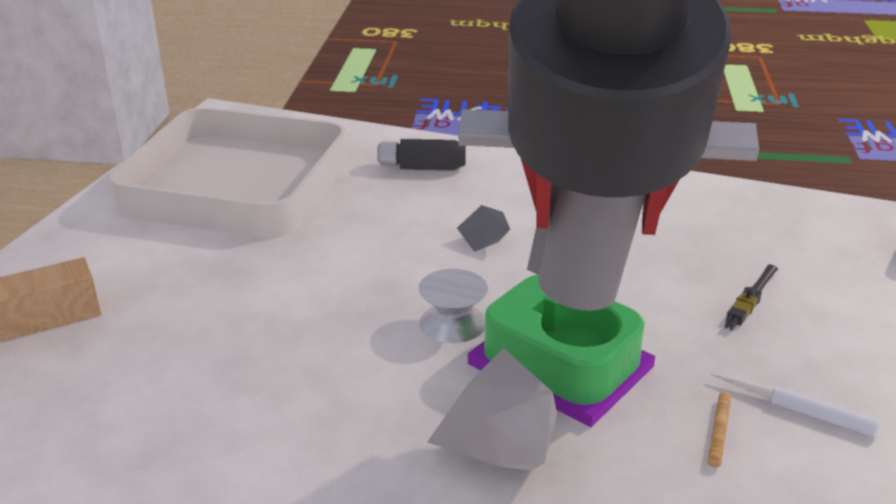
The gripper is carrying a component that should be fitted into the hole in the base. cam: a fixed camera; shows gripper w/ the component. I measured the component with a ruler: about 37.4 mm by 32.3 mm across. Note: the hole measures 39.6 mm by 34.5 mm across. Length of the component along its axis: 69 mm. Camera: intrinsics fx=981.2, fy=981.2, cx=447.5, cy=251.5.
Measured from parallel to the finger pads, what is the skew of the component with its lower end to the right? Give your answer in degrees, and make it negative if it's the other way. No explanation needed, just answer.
-8
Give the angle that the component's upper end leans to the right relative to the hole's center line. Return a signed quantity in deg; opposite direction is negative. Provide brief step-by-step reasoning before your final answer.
Lower end at (577, 286)
30 mm back along its center line: (593, 223)
If it were straight, that would be at (582, 222)
The difference has a component of 10.8 px to the right
At about 2.61 px/mm, that's 10.8 / 2.61 = 4.1 mm
Its upper end leans asin(4.1 / 30) = 8° that way, so its lower end points to the left
Answer: 8
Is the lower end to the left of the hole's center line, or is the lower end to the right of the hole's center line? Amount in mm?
2.4 mm left
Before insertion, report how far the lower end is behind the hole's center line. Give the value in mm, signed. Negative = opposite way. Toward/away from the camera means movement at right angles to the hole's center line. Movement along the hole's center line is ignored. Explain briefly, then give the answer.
Lower end at (577, 286), hole at (580, 321)
Gap along the axis ≈ 29.6 mm
Pushed straight in, it lands at (572, 344)
Its miss has a component of 23.7 px toward the viewer
Scale that way ≈ 1.4 px/mm
Offset = 23.7 / 1.4 = 16.9 mm
Answer: -16.9
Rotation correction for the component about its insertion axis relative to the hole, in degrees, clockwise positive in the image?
+8
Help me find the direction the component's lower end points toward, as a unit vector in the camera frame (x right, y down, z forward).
[-0.14, 0.83, 0.55]
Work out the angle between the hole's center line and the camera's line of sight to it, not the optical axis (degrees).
54
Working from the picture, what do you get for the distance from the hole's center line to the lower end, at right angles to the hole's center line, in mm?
17.1
